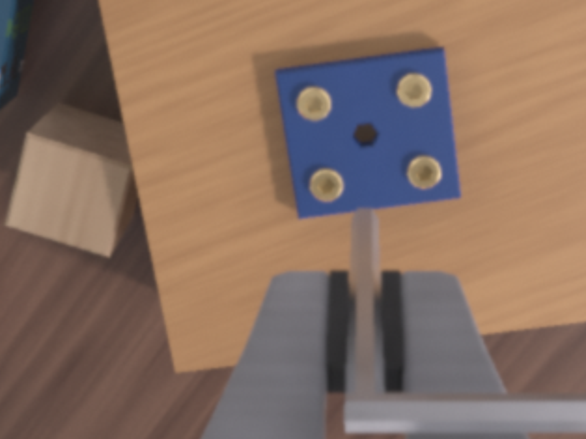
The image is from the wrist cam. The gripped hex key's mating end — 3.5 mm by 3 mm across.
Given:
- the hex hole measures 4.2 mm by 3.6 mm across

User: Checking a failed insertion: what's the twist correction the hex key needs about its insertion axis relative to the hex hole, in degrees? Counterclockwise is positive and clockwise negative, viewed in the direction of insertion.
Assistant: 8°
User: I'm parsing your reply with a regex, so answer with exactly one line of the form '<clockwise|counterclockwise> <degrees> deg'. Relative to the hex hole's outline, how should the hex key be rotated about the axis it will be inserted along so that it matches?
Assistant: counterclockwise 8 deg
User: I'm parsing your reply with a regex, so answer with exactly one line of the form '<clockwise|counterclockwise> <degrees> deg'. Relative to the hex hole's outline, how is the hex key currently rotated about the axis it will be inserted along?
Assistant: clockwise 8 deg
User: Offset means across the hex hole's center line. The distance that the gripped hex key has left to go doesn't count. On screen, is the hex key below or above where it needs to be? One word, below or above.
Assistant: below
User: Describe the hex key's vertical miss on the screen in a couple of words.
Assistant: Too far down
